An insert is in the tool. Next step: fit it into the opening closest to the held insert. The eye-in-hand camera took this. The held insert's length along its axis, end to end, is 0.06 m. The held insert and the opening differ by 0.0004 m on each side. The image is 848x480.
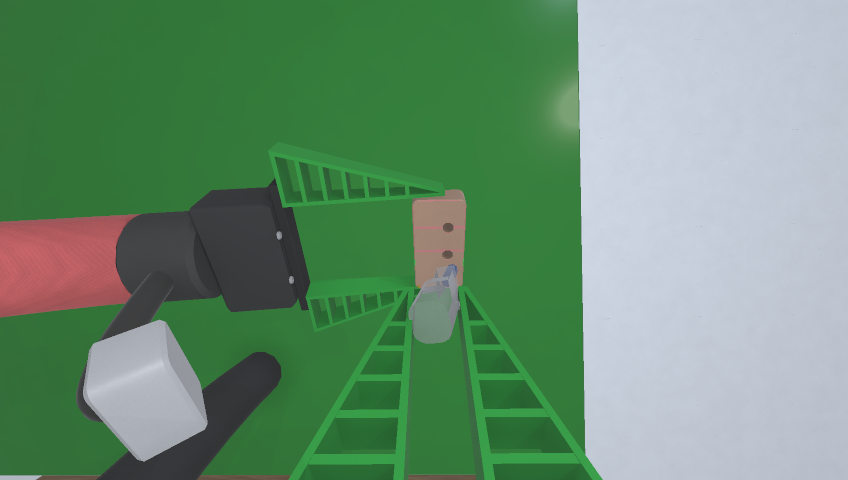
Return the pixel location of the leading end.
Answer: (452, 269)
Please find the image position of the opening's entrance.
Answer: (448, 227)
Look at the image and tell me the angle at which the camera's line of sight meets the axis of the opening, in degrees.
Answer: 29
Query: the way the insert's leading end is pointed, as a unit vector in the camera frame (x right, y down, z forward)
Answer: [0.22, -0.25, 0.94]
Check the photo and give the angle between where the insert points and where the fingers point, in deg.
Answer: 19
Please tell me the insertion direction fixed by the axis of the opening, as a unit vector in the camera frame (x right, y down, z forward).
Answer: [0.01, -0.51, 0.86]
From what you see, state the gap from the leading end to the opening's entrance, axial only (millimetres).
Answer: 37.9
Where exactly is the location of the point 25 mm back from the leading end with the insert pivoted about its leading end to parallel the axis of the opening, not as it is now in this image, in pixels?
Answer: (455, 299)
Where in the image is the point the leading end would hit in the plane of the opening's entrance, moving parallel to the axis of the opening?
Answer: (448, 235)
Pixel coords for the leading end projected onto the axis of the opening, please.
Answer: (452, 261)
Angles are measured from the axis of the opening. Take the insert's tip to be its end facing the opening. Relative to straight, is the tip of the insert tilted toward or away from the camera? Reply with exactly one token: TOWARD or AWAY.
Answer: AWAY
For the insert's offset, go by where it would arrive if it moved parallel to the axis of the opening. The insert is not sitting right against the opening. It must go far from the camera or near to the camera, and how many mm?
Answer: Near to the camera, by 5.3 mm.
